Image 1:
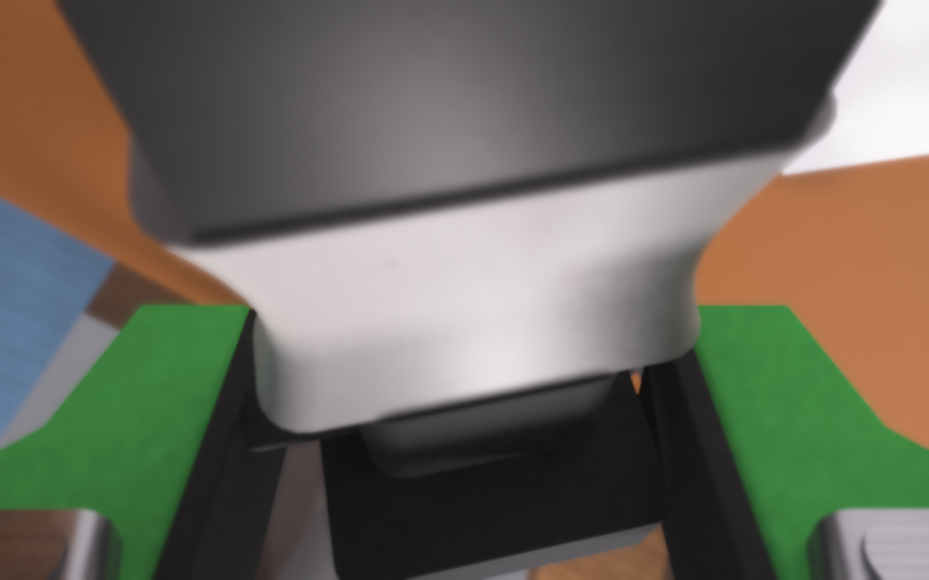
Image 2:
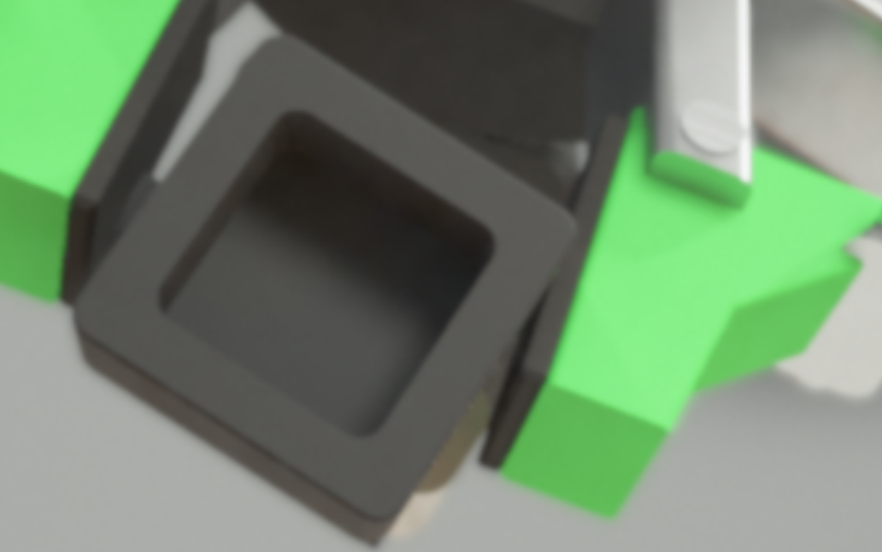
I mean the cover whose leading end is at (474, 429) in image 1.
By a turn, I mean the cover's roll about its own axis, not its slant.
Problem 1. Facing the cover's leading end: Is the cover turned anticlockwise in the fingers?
No
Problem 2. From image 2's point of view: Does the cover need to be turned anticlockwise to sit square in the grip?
Yes
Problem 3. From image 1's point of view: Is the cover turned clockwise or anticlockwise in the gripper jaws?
Anticlockwise
